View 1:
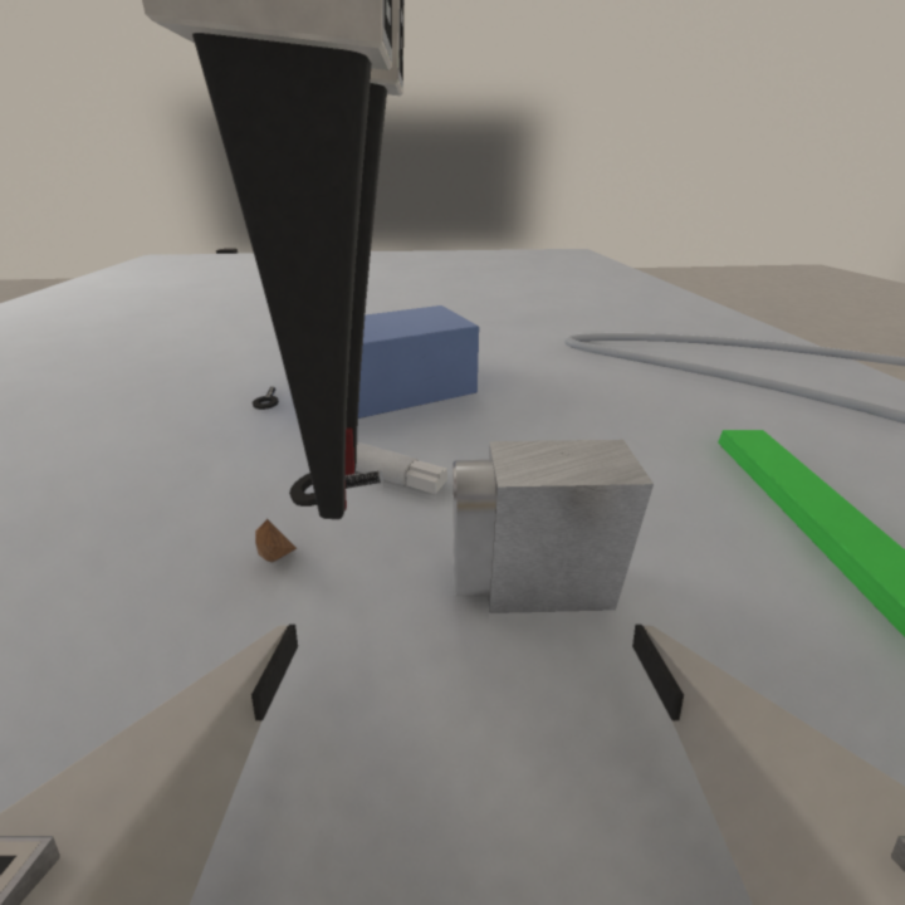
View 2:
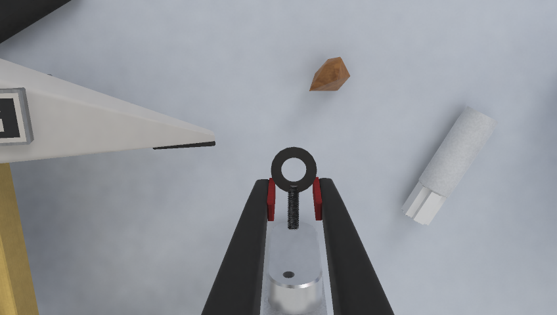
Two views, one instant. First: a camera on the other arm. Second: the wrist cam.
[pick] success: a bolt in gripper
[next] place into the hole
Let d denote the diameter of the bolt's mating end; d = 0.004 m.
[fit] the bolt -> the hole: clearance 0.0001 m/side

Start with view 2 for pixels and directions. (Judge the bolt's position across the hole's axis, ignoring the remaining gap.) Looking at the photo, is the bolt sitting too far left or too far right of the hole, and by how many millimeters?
Too far right, 2 mm
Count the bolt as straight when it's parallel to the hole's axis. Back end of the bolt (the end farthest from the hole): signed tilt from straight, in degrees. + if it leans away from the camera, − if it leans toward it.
11°
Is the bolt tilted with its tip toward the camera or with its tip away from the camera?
It's tilted 11° with its tip toward the camera.
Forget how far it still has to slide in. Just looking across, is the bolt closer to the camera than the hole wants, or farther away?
closer
